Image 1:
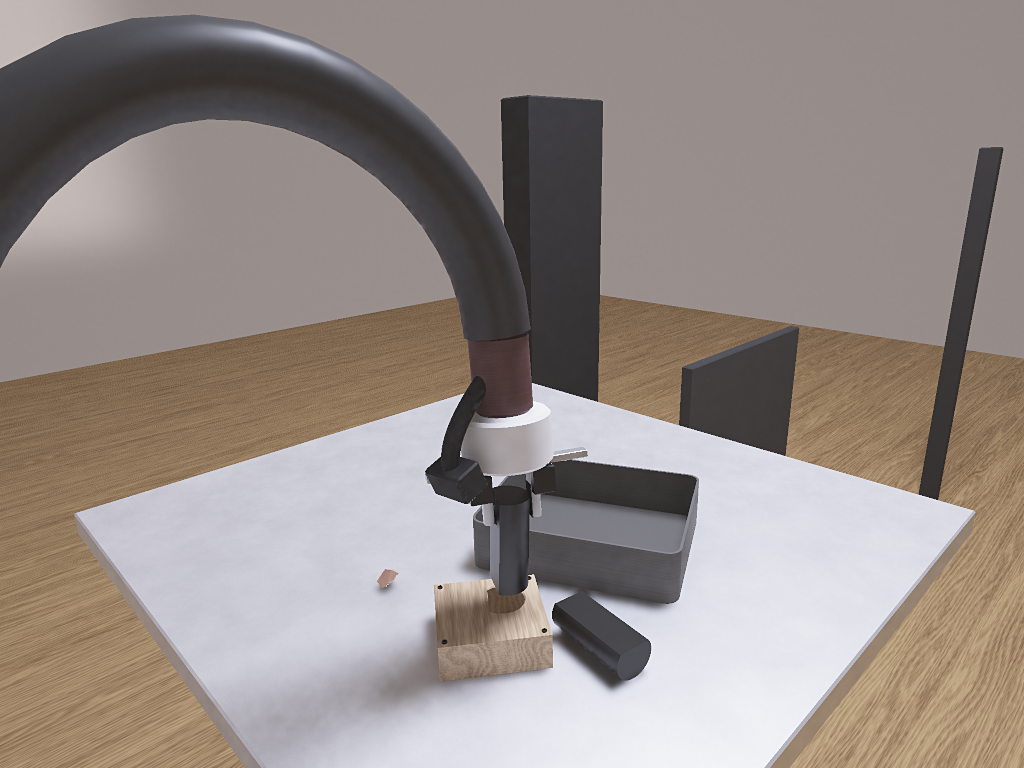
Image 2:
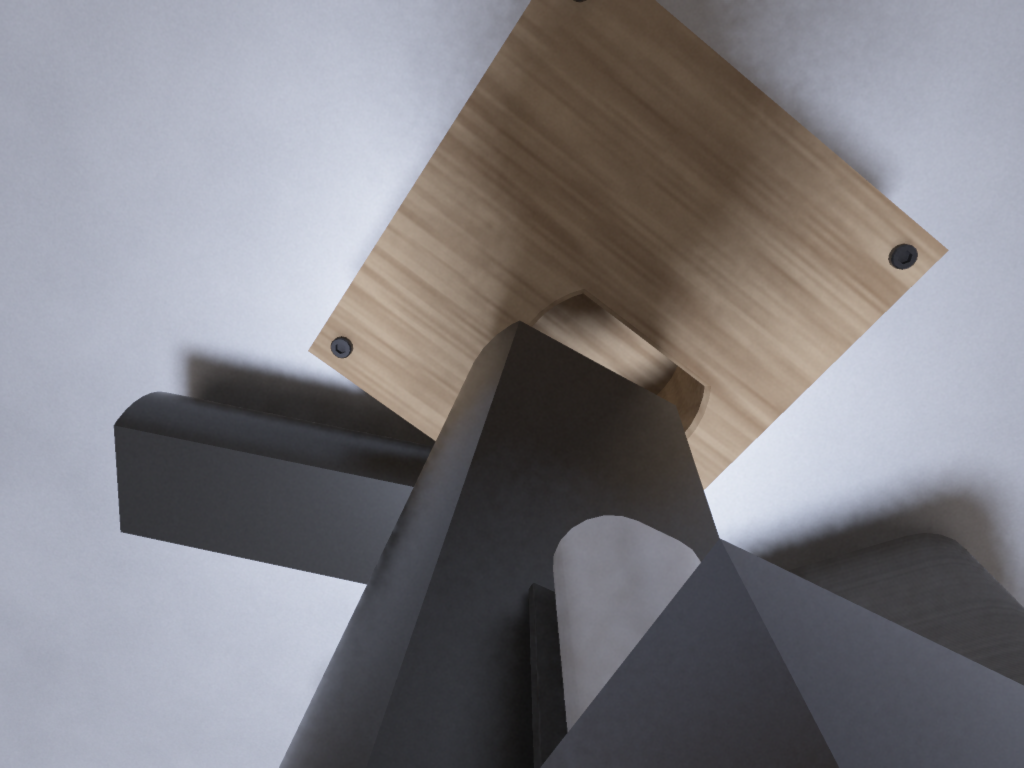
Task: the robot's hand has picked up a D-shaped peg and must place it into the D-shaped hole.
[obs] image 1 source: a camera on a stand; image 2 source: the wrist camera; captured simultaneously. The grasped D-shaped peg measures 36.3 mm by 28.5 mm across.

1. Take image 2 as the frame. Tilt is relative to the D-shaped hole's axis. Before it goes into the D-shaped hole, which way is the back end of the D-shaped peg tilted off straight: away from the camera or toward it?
The back end is tilted 2° away from the camera.
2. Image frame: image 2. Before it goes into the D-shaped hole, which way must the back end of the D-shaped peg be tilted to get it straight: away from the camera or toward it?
The back end must be tilted 2° toward the camera.
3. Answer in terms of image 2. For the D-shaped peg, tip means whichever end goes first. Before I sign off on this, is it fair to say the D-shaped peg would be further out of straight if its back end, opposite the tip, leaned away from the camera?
Yes
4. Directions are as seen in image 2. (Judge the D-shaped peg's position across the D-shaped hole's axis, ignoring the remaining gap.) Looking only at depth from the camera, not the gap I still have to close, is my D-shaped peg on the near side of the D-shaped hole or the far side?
It's on the near side.
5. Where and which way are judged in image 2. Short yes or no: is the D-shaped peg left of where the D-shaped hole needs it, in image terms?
Yes
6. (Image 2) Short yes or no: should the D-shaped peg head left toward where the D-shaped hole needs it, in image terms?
No
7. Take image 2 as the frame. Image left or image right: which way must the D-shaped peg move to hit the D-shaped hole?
Image right
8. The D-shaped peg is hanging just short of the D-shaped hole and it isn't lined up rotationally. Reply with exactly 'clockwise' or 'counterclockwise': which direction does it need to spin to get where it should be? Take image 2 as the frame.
clockwise
